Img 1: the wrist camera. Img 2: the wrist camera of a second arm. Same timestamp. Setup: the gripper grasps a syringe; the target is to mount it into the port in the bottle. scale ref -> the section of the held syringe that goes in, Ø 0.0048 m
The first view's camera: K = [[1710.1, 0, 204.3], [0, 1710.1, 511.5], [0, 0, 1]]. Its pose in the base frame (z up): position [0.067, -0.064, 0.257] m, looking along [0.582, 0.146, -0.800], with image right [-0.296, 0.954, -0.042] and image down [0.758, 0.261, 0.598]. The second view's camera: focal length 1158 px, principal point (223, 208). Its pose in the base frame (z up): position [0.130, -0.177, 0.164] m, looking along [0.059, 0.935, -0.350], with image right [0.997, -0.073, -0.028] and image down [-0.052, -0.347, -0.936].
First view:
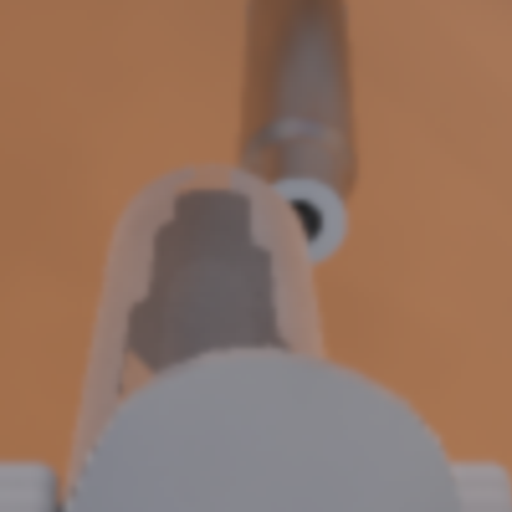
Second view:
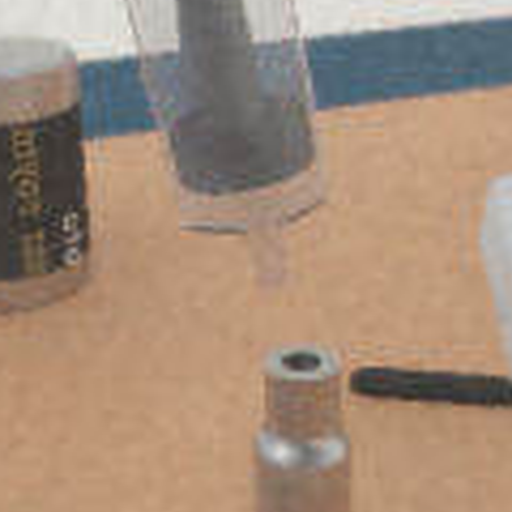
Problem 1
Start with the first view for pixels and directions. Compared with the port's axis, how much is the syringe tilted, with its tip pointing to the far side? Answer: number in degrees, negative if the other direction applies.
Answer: 11
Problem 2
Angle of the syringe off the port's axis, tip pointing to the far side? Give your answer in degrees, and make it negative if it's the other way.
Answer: 11
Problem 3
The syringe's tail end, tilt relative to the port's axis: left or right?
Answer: right
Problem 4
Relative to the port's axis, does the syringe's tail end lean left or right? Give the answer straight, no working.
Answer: right
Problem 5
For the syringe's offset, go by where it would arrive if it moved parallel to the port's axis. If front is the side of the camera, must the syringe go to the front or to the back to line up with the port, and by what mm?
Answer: To the back, 7.9 mm.
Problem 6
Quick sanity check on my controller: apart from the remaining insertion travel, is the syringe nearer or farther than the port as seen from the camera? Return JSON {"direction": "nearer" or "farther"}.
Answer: {"direction": "nearer"}
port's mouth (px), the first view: (297, 222)
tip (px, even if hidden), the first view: (209, 227)
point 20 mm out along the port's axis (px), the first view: (298, 315)
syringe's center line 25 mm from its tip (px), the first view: (208, 312)
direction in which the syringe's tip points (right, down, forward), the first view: [0.01, -0.44, 0.90]
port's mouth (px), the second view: (301, 361)
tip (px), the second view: (273, 283)
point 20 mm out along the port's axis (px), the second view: (301, 227)
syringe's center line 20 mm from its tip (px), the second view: (239, 133)
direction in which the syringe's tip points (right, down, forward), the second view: [0.21, 0.90, 0.38]
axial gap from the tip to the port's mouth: 17.1 mm
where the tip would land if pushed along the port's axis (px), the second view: (275, 404)
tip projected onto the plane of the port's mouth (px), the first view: (215, 153)
